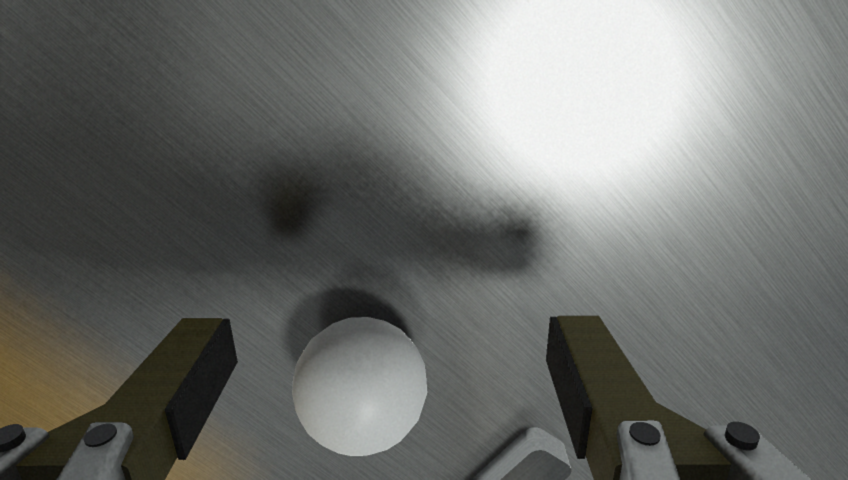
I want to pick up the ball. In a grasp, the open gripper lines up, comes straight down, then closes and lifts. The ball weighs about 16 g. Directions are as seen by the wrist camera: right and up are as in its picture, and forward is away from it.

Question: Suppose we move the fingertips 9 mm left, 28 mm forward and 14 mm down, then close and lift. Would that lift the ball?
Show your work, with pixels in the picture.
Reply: Open fingertips: (236, 370) and (492, 368)
Their height above the table: 16 mm
Way in: clear.
The fingers overlap it by 21 mm from their tips.
Width at the pads: 36 mm
Once gripped, the pads press on it head-on.
Weight: about 16 g
Center of mass: (360, 384), 3 mm horizontally from the middle of where it's gripped
The pads can hold that.
Answer: Yes.
